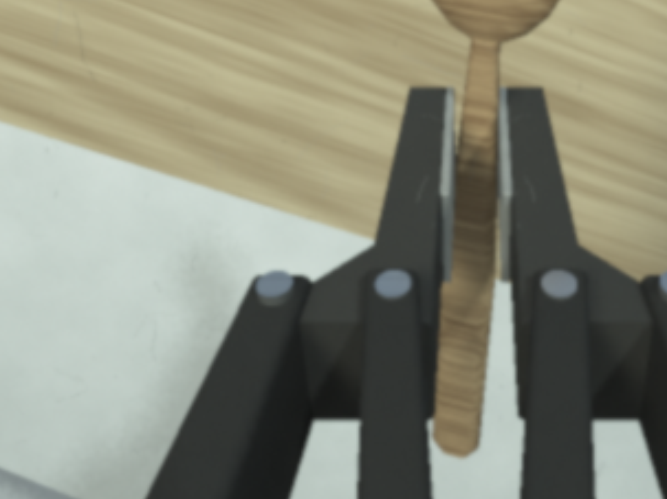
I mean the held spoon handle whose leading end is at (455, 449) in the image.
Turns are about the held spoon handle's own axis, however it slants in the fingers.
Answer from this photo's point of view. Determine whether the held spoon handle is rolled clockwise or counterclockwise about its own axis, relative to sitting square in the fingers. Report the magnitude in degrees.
Clockwise, 14.2°

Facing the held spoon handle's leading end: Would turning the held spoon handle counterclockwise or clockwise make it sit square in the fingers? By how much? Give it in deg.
Clockwise, 14.2°

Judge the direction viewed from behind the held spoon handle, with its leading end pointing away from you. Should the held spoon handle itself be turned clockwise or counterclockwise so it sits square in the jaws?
Counterclockwise
